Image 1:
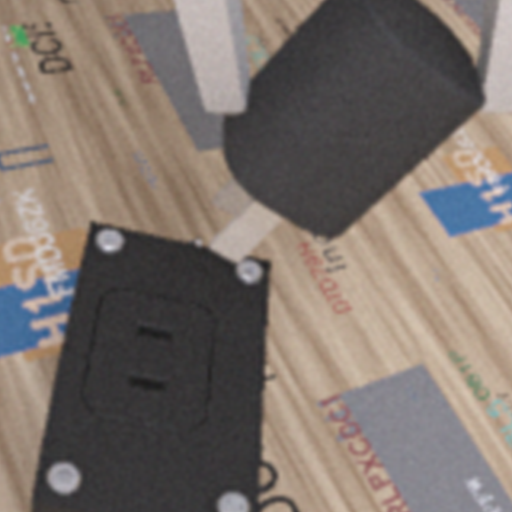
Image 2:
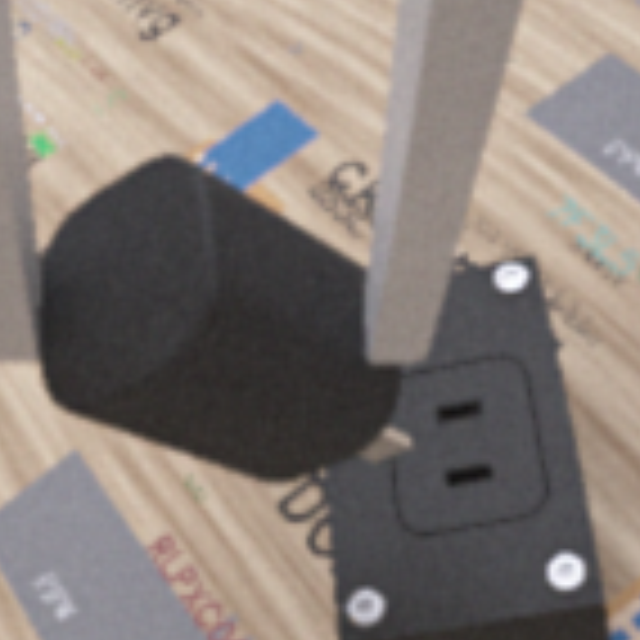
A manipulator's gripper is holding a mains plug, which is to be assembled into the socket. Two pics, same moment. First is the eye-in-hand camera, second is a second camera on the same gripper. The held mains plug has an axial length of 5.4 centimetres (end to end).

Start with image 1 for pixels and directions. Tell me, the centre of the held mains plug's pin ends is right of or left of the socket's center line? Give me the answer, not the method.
Right
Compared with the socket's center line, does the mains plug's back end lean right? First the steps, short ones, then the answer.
Lower end at x=223, y=231
50 mm back along its center line: x=405, y=47
If it were straight, that would be at x=305, y=20
The difference has a component of 109.1 px right
At about 6.37 px/mm, that's 109.1 / 6.37 = 17.1 mm
Its back end leans asin(17.1 / 50) = 20° that way, so its lower end points left
Final answer: Yes
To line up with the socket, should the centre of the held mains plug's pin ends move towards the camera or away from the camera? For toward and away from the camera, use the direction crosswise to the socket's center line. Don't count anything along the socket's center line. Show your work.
Image 1: lower end at x=223, y=231, socket at x=151, y=356
Image 2: lower end at x=386, y=410, socket at x=463, y=442
Let g be the gap along the axis, d the offset away from image 1's camera, and s the offset to the right in image 1
s ≈ 5.6 mm
In image 1 it looks 26.6 mm out along the axis: 0.54 g + 0.84 d - 0.02 s = 26.6
In image 2 it looks 8.0 mm out along the axis: 0.51 g - 0.82 d + 0.27 s = 8.0
Solving: g = 31.4 mm, d = 11.6 mm
Final answer: Towards
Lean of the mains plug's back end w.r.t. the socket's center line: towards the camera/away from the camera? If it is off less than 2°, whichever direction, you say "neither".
Away
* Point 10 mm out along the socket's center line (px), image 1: x=159, y=331
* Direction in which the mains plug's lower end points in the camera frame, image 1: [-0.67, 0.59, 0.46]
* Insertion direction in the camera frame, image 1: [-0.35, 0.62, 0.70]
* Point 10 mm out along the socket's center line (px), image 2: x=453, y=413
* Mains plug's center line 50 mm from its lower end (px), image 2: x=142, y=292
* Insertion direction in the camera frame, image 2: [0.35, 0.40, 0.84]
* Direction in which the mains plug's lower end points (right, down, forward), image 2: [0.67, 0.19, 0.72]
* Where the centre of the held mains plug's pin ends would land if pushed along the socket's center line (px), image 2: x=428, y=505
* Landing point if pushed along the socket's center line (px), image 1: x=190, y=322
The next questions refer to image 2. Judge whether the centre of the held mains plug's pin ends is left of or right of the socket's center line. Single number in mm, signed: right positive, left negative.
-9.4
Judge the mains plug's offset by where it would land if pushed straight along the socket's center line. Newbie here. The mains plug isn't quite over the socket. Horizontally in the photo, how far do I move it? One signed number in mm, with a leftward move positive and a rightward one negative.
-9.4 mm
